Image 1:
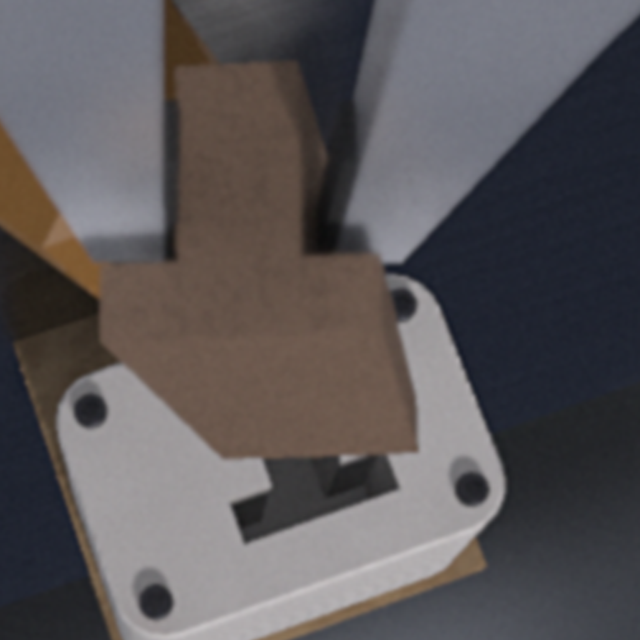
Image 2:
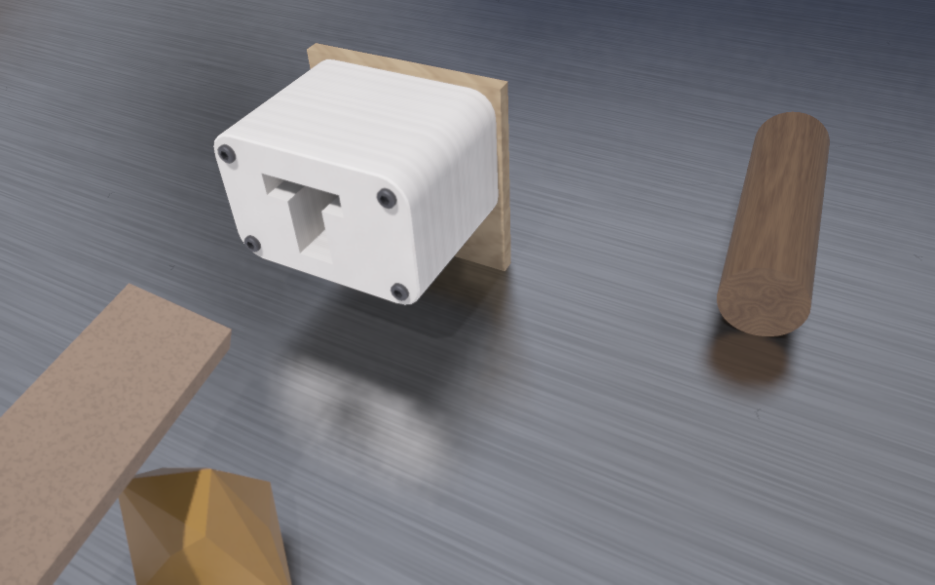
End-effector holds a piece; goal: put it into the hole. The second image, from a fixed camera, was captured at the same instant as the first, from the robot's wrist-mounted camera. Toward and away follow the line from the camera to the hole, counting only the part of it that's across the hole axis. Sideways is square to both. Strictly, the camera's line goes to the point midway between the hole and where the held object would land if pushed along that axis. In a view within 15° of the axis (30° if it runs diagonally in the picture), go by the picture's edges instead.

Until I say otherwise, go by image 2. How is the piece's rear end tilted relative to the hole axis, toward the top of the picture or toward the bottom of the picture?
down
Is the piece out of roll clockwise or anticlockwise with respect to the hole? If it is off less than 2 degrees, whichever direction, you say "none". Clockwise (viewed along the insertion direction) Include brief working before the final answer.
Across its tip, its midline runs from [130, 318] to [228, 363]
Matched to the hole, that would run from [133, 331] to [226, 351]
So it's rolled about 19° clockwise
So: clockwise
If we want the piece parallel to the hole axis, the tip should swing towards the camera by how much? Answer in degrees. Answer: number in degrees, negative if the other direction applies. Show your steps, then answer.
If it were straight, the piece would be seen about 65° from end-on
It's seen about 58° from end-on
Its rear end leans 65 - 58 = 7° nearer to the camera, so its tip points further from the camera
So: 7
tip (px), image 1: [317, 358]
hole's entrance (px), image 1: [294, 438]
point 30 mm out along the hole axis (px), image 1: [308, 390]
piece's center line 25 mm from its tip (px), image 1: [297, 317]
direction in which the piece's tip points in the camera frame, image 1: [0.11, 0.21, 0.97]
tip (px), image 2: [179, 341]
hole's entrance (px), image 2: [308, 222]
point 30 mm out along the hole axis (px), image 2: [231, 293]
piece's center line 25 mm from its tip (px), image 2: [108, 427]
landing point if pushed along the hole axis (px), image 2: [307, 222]
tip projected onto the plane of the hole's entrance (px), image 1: [294, 439]
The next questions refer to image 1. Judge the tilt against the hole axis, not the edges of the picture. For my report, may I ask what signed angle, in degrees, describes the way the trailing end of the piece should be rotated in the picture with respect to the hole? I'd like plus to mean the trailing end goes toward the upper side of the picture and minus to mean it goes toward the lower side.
+4°
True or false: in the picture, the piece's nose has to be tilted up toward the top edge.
False
